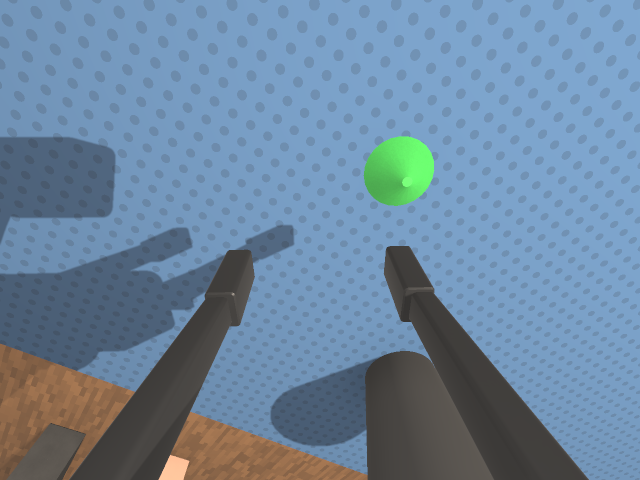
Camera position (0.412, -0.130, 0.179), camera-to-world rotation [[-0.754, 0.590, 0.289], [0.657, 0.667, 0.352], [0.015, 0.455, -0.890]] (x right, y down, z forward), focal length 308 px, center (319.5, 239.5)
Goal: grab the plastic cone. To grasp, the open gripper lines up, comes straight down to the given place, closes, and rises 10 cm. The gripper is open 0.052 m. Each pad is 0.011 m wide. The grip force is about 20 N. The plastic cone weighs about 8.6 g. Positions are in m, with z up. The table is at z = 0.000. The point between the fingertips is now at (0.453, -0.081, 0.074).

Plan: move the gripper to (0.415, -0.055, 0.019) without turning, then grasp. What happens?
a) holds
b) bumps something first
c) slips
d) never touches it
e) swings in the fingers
d
